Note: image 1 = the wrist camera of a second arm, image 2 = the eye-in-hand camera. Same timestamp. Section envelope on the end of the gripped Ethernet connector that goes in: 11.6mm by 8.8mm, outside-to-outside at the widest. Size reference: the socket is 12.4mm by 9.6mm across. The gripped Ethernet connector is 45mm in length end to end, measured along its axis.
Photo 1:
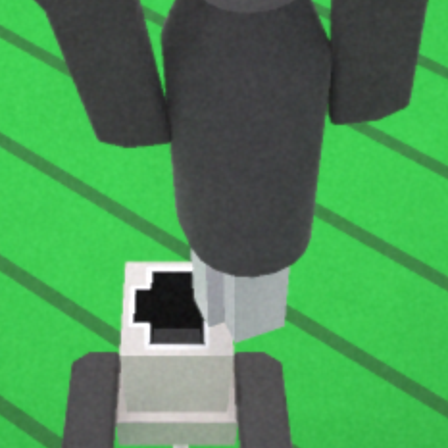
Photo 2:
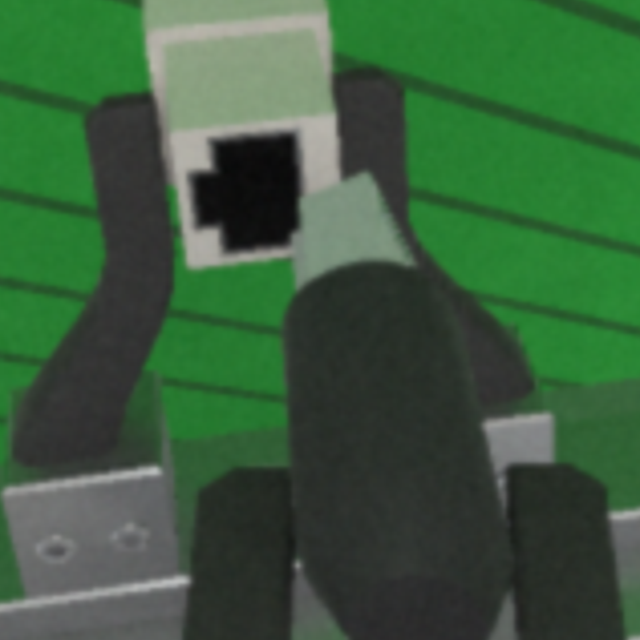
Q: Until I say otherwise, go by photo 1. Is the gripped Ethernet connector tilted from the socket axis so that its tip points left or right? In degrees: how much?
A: Right, 4°
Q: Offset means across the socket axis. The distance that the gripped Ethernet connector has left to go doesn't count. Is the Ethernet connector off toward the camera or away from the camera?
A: toward the camera
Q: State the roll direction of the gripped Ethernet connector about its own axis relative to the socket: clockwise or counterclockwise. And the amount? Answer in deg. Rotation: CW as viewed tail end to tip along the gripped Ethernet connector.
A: Counterclockwise, 20°
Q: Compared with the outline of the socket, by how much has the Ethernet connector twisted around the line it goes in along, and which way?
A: Anticlockwise, 20°.
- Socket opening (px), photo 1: (176, 306)
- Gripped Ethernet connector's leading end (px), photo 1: (241, 300)
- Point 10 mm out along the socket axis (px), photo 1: (176, 260)
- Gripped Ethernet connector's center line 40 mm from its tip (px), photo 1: (244, 27)
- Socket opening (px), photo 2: (260, 193)
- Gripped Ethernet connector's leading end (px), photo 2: (358, 231)
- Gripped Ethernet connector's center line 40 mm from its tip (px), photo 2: (409, 574)
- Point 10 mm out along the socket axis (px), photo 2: (270, 259)
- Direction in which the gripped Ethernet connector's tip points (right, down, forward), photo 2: [-0.10, -0.55, 0.83]
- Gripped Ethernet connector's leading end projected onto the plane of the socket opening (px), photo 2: (351, 202)
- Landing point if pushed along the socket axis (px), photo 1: (238, 320)
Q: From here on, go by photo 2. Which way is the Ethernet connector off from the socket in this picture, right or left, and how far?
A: Right, 8.0 mm
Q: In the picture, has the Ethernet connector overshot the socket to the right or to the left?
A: It has overshot to the right.
